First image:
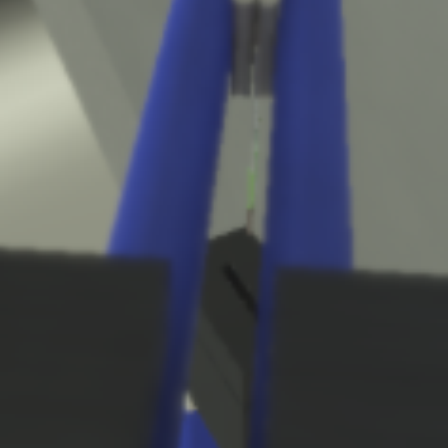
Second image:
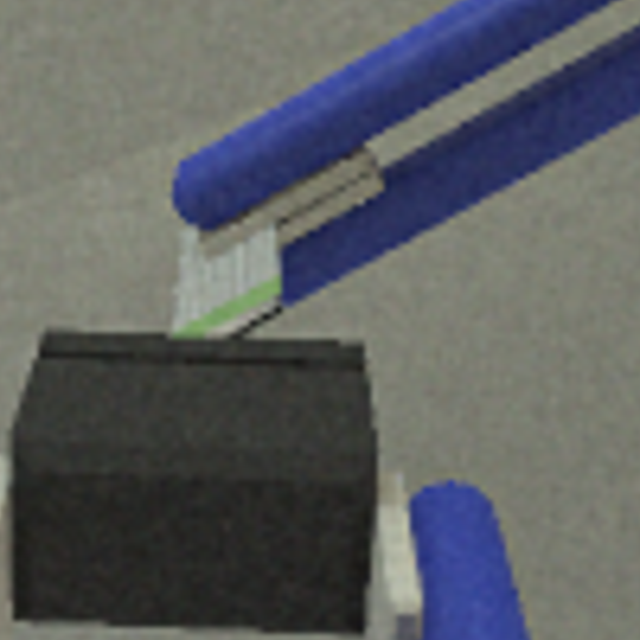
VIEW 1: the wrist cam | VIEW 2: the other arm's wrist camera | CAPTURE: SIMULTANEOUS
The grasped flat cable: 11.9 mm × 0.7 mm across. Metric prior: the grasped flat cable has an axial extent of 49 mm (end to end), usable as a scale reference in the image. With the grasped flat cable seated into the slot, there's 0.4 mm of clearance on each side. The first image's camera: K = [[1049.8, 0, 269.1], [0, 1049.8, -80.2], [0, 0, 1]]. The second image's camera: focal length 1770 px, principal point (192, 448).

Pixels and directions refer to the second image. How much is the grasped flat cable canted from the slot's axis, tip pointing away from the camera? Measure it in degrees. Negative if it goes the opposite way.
-2.1
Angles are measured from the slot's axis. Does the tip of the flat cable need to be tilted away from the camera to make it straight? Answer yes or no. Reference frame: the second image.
yes
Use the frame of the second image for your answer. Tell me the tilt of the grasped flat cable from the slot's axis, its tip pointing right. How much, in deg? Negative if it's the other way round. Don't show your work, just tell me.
0.8
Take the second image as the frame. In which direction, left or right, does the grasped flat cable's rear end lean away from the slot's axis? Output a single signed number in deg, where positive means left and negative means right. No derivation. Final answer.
0.8
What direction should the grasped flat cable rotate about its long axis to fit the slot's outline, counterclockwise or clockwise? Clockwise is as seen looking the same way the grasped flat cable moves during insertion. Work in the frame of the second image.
counterclockwise
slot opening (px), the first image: (245, 293)
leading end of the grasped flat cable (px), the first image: (251, 203)
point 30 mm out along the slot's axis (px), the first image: (247, 128)
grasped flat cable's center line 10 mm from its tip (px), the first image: (254, 143)
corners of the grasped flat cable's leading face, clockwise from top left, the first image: (251, 175), (256, 176), (251, 233), (246, 232)
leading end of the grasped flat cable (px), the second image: (225, 339)
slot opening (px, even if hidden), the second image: (201, 417)
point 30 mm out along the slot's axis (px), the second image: (212, 298)
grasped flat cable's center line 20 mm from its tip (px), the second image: (226, 277)
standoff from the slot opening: 18.3 mm
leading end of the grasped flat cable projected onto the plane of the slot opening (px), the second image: (220, 417)
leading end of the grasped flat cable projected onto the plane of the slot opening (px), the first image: (250, 301)
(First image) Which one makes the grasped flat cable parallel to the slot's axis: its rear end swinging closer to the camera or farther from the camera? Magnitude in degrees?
1.8° closer
